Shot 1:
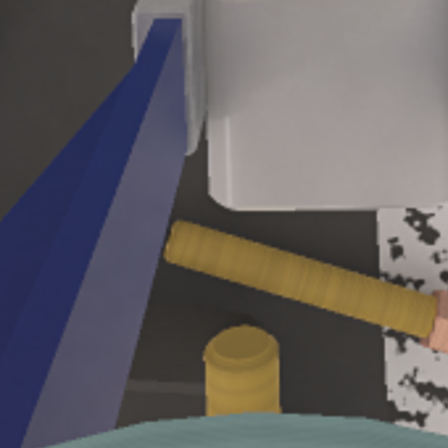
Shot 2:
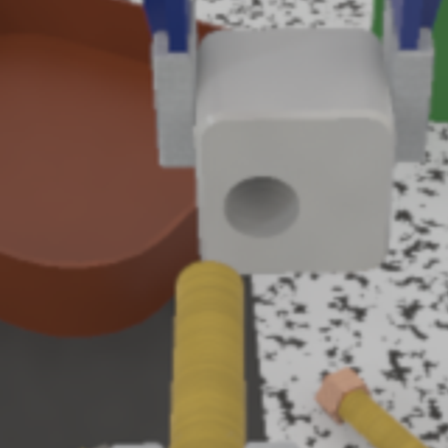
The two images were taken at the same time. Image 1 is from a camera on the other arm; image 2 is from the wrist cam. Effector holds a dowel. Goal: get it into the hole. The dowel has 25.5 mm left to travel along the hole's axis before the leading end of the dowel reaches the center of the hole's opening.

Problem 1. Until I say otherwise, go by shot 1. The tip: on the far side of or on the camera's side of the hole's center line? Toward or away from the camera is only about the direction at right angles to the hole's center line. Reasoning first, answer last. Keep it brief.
Shot 1: tip at [241, 342], hole at [300, 146]
Shot 2: tip at [210, 281], hole at [261, 207]
Let g be the gap along the axis, d the offset away from shot 1's camera, and s the offset to the right in shot 1
s ≈ -8.6 mm
In shot 1 it looks 25.0 mm out along the axis: 0.9 g - 0.43 d - 0.01 s = 25.0
In shot 2 it looks 10.9 mm out along the axis: 0.6 g + 0.8 d + 0.09 s = 10.9
Solving: g = 25.5 mm, d = -4.5 mm
So: camera's side
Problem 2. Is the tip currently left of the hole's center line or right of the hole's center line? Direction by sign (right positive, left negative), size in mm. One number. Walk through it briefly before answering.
Tip at [241, 342], hole at [300, 146]
Gap along the axis ≈ 25.5 mm
Pushed straight in, it lands at [235, 165]
Its miss has a component of 65.1 px left
Scale that way ≈ 7.53 px/mm
Offset = 65.1 / 7.53 = 8.6 mm
So: -8.6
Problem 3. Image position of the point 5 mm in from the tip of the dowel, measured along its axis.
[242, 375]
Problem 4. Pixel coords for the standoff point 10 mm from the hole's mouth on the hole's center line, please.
[301, 215]
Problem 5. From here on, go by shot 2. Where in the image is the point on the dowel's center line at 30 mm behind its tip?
[207, 423]
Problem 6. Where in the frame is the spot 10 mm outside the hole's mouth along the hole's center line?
[262, 244]
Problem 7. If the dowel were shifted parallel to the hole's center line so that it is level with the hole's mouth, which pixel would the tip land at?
[211, 183]
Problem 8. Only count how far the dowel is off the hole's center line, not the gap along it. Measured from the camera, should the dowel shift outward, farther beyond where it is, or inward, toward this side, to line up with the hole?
Outward
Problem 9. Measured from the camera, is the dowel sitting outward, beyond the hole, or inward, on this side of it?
Inward
